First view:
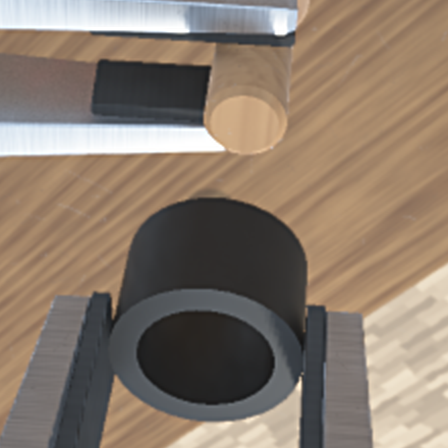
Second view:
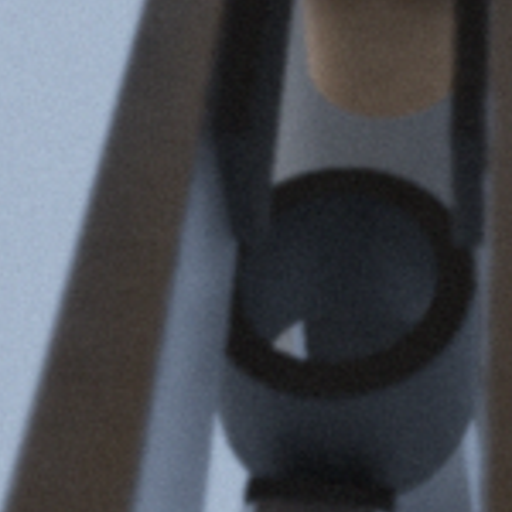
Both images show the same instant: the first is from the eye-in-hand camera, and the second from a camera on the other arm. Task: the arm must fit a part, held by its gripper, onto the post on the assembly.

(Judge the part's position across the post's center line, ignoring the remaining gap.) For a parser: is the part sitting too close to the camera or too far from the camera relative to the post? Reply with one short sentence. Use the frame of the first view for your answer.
It is too far from the camera.

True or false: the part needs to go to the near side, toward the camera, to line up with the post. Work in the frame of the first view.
True

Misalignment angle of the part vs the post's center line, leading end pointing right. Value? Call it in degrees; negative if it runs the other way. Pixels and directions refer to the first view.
0

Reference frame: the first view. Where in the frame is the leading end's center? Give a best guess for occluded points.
(217, 265)

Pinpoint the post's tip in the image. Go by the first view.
(244, 124)

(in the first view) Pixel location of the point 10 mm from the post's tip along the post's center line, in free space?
(239, 164)

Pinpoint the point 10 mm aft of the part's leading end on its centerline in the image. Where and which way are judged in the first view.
(211, 316)

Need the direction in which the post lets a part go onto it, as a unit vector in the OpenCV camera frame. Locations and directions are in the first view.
[0.08, -0.68, 0.73]

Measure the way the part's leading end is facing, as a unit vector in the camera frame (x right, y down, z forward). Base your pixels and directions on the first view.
[0.08, -0.68, 0.73]

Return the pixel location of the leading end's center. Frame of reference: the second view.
(338, 274)

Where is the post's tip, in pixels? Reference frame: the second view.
(387, 66)

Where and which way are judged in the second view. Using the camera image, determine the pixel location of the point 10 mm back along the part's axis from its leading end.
(343, 338)

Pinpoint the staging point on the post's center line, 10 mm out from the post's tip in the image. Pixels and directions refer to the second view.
(392, 145)

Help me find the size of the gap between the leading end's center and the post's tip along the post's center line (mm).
26.5

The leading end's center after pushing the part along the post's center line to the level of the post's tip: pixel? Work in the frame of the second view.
(320, 78)

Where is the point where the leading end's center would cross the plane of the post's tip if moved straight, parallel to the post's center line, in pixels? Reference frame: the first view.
(233, 151)

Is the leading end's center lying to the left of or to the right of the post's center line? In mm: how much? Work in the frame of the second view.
5.6 mm left
